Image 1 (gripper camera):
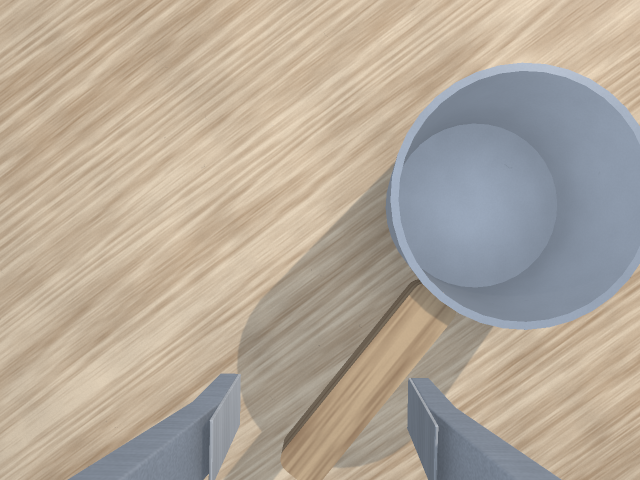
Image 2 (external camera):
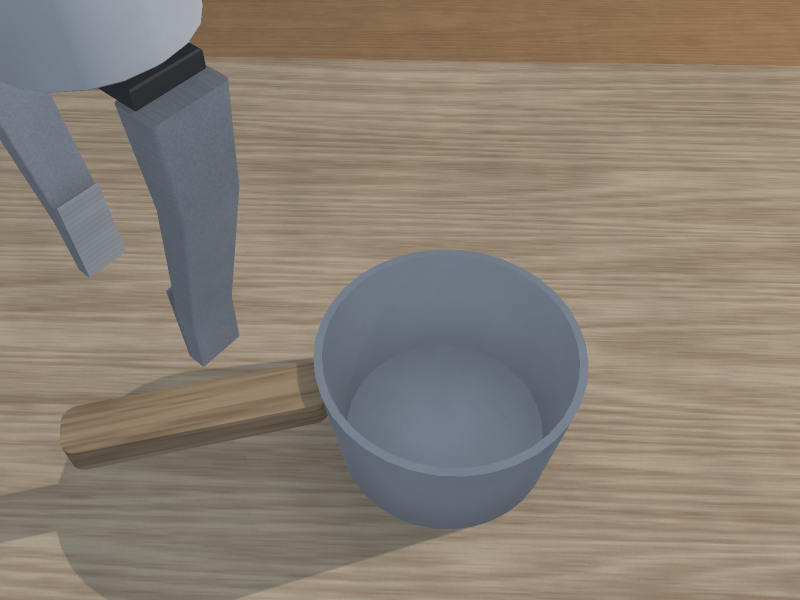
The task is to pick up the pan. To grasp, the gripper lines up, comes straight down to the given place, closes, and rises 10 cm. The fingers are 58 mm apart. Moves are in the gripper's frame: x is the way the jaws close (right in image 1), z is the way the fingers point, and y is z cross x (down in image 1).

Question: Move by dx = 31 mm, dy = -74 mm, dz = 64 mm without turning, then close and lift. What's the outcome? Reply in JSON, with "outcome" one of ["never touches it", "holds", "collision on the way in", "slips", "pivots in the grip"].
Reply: {"outcome": "holds"}

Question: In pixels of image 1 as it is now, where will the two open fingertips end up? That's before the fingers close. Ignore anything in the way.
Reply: [331, 200] and [450, 202]

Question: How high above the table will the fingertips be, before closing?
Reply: 43 mm
